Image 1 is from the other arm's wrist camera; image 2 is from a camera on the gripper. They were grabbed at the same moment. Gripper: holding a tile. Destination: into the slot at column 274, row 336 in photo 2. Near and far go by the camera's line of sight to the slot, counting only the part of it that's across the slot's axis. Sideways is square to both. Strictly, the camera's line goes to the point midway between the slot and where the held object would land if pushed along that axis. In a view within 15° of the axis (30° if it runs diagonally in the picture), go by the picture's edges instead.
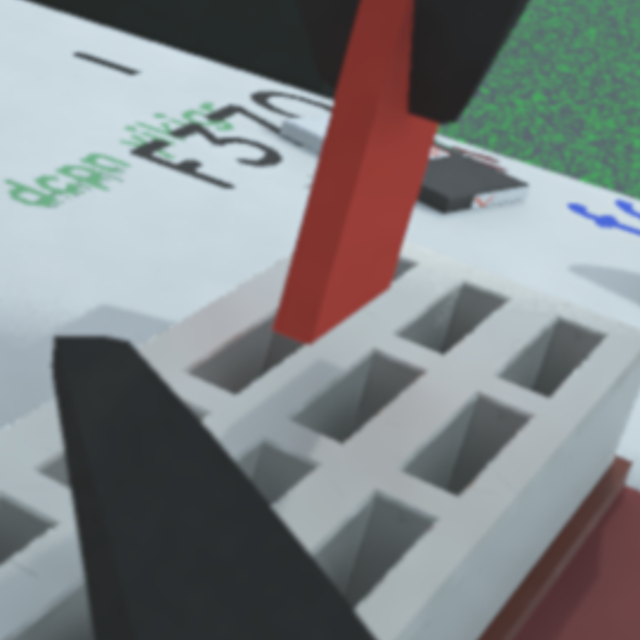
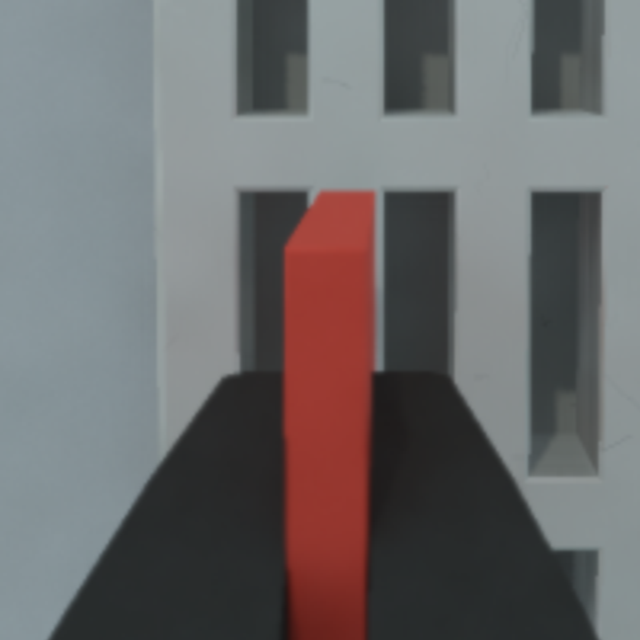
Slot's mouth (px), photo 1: (258, 349)
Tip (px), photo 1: (333, 309)
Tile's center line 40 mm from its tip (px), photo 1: (405, 57)
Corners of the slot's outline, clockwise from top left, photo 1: (185, 371), (279, 309), (325, 328), (235, 393)
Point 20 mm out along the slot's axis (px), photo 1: (290, 232)
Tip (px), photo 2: (348, 332)
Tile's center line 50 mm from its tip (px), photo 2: (331, 427)
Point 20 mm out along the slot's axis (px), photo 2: (261, 367)
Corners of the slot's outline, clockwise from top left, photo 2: (237, 191), (308, 191), (310, 478), (239, 478)
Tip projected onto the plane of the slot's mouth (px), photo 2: (350, 318)
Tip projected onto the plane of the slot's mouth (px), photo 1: (315, 367)

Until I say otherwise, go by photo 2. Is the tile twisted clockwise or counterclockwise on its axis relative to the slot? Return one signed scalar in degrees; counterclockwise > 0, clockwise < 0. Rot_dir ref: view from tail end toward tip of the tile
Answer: 0

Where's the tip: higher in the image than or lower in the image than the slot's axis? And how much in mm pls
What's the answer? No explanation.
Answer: Higher, 2.0 mm

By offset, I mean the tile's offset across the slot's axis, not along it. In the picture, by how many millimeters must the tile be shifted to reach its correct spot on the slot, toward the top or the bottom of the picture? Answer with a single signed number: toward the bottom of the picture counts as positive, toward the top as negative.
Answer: +2.0 mm

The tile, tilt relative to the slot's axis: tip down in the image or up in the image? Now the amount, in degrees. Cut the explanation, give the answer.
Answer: 0 degrees

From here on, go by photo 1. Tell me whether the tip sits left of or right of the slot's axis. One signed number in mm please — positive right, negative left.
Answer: 8.9

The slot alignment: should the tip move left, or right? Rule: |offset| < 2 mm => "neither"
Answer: Left
